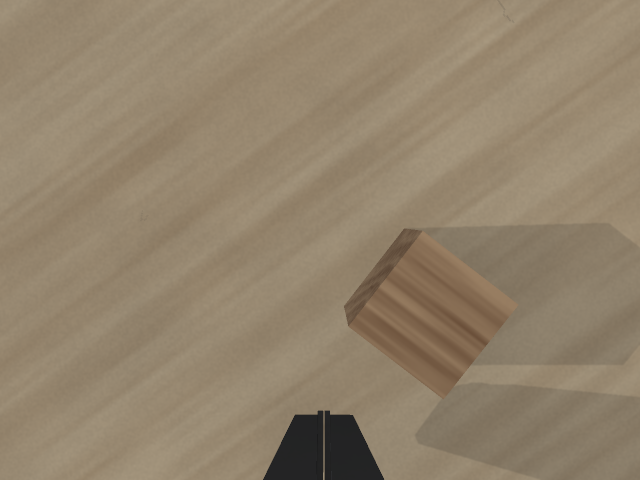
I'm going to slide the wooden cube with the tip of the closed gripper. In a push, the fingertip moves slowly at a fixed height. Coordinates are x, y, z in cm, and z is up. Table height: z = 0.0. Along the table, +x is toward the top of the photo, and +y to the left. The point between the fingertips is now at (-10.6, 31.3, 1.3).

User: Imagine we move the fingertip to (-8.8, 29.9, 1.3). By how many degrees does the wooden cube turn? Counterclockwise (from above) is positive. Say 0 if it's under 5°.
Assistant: 0
